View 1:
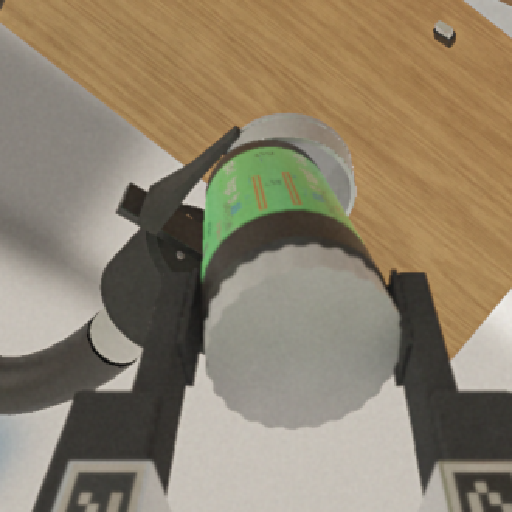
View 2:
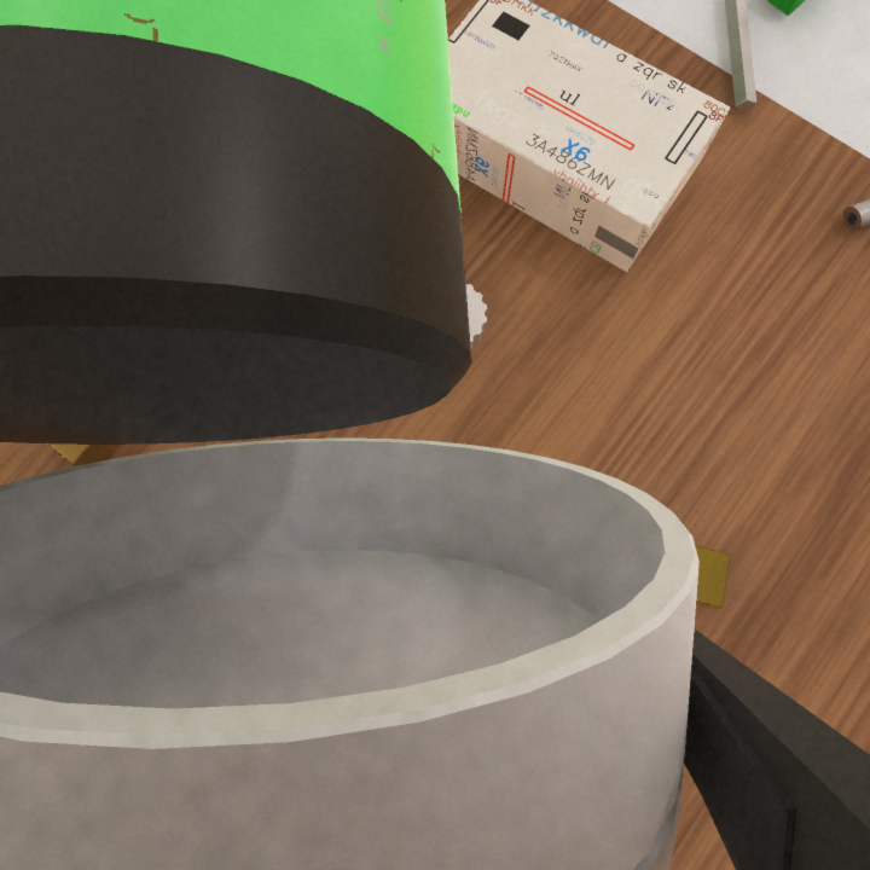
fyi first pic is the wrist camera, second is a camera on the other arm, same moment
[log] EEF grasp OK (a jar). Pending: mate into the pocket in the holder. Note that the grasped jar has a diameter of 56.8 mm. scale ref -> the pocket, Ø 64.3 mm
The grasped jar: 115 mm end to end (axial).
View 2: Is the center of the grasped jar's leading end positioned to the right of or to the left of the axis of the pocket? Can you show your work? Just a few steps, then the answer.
Leading end at (153, 408), pocket at (300, 510)
Gap along the axis ≈ 9.7 mm
Pushed straight in, it lands at (161, 513)
Its miss has a component of 138.7 px to the left
Scale that way ≈ 11.35 px/mm
Offset = 138.7 / 11.35 = 12.2 mm
Answer: Left
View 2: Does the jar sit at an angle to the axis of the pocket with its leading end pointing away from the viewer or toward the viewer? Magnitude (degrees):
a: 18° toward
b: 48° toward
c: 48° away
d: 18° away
a
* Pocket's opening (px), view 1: (287, 195)
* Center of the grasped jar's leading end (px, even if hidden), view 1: (265, 195)
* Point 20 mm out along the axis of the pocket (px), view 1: (286, 221)
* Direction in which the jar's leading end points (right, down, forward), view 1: [-0.15, -0.38, 0.91]
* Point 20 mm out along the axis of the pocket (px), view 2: (292, 289)
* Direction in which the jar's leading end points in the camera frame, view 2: [0.07, 0.99, -0.11]
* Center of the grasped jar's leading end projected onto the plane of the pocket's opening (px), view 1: (266, 183)
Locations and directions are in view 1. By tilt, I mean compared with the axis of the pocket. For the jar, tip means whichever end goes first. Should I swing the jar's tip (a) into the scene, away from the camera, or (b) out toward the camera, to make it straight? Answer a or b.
b
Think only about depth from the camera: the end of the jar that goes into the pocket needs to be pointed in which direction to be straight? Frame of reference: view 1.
Toward the camera
